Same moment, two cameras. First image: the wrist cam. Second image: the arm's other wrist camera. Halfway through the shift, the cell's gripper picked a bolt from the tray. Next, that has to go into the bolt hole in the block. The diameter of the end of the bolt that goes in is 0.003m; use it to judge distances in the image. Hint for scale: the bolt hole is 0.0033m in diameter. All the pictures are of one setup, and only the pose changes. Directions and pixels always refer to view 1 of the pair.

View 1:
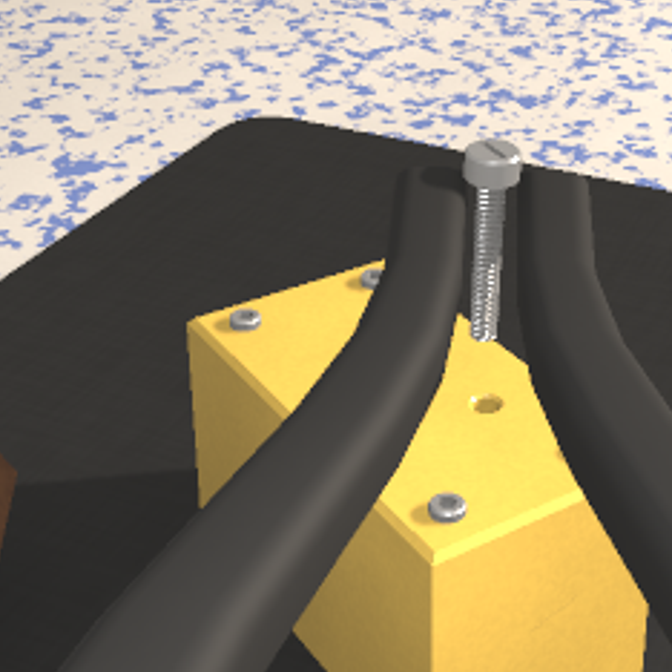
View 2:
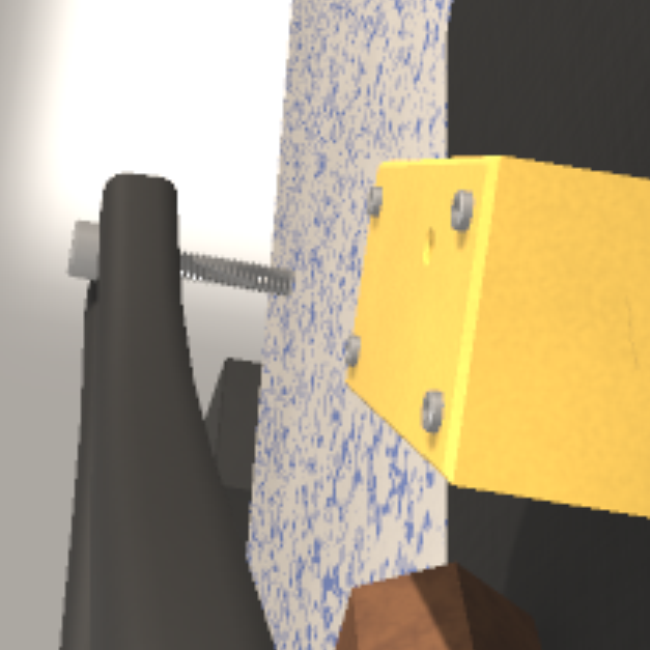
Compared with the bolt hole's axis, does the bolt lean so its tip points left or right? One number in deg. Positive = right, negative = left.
-2
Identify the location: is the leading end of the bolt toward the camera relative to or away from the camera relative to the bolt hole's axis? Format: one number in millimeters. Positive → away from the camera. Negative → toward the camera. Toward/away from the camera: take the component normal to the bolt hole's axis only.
-9
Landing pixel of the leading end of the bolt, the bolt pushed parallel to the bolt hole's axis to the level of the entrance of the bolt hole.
(480, 448)

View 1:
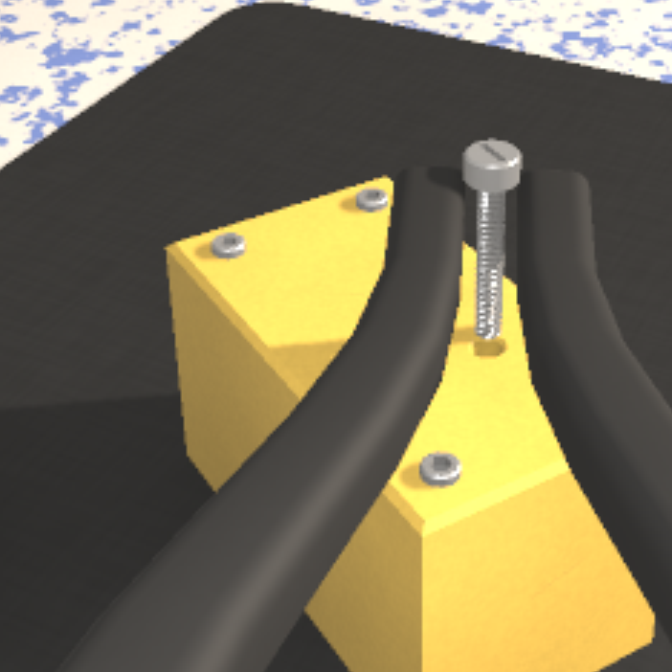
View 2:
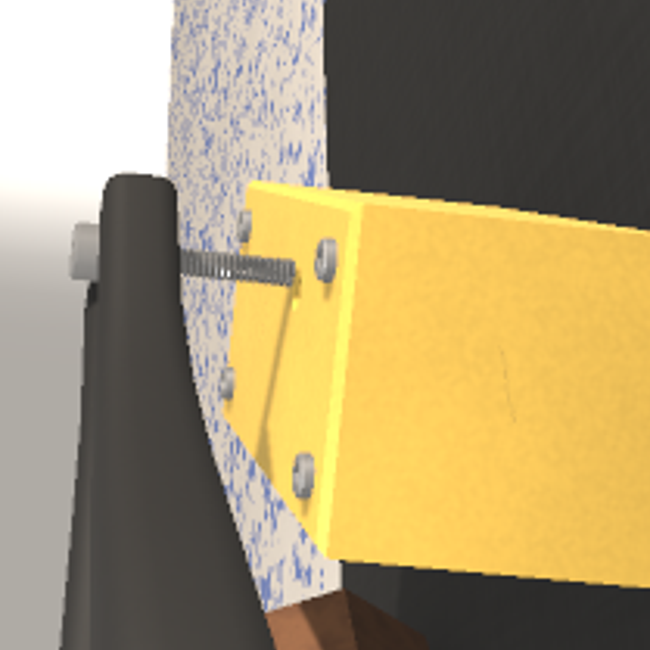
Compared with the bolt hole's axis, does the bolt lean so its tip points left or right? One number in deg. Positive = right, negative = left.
0
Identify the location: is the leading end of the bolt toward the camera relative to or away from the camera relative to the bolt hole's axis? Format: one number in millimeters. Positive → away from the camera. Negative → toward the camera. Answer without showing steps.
2
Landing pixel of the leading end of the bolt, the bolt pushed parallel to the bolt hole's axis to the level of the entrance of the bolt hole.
(487, 332)

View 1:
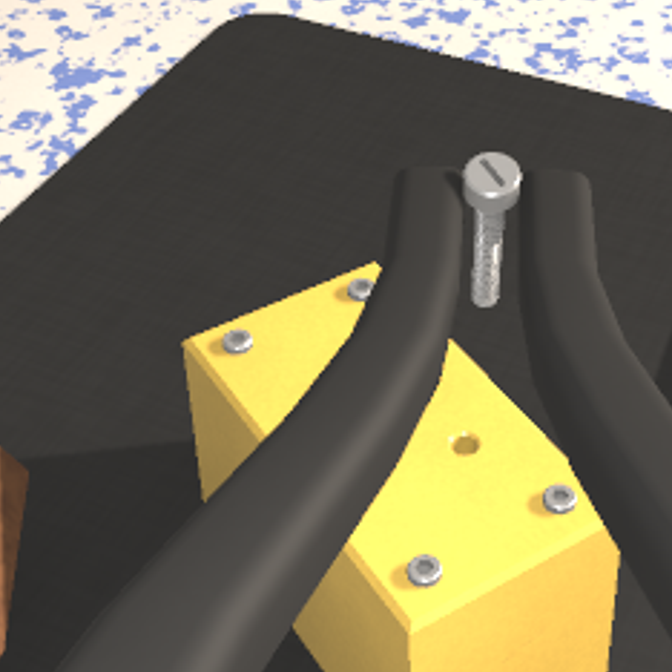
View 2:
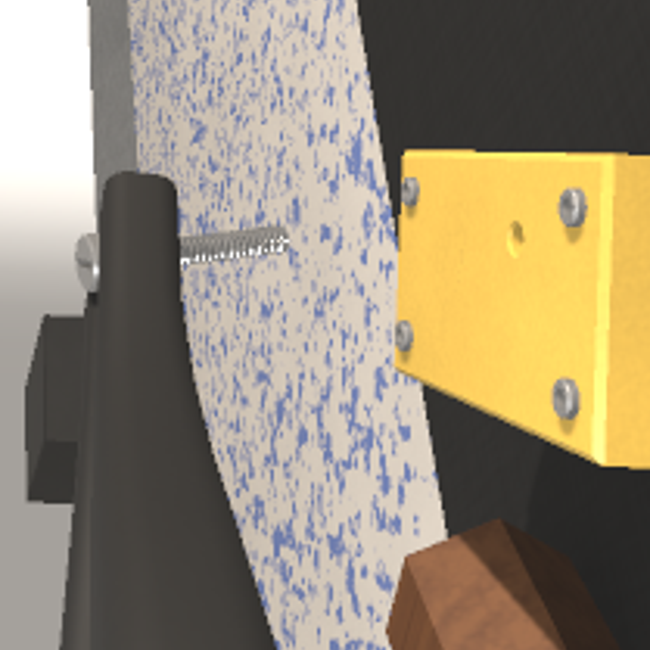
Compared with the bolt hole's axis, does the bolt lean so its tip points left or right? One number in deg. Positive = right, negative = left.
-1
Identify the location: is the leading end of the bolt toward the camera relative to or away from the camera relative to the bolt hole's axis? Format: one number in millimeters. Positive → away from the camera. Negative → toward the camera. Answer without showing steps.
-4
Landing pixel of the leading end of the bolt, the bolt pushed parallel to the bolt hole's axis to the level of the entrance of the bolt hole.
(480, 469)

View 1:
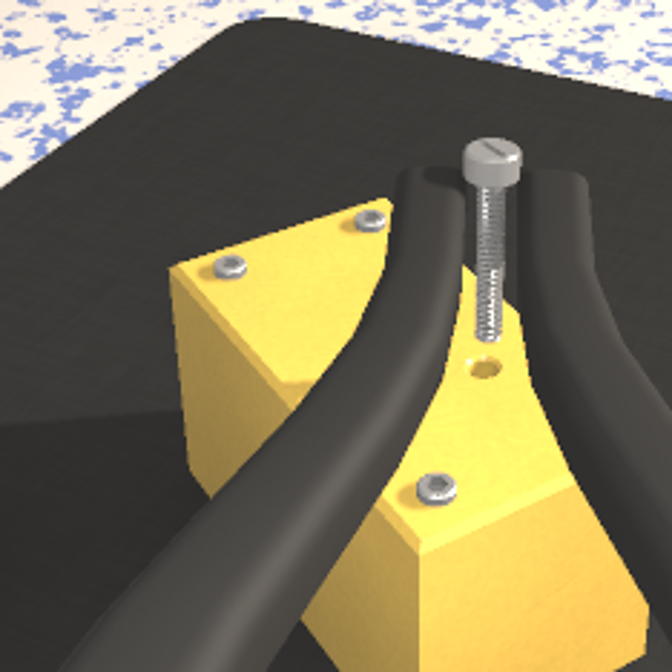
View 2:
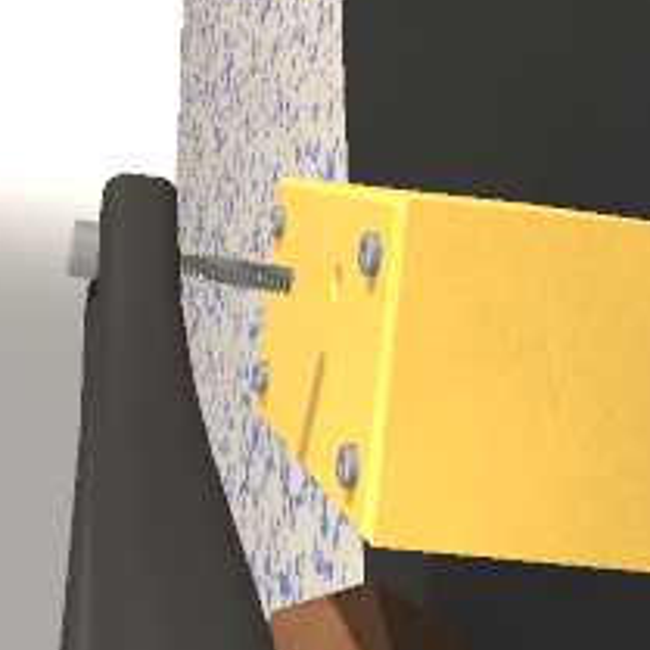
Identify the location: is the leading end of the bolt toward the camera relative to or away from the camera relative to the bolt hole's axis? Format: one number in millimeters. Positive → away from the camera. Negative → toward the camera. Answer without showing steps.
-1
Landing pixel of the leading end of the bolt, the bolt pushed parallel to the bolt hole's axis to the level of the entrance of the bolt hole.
(487, 372)
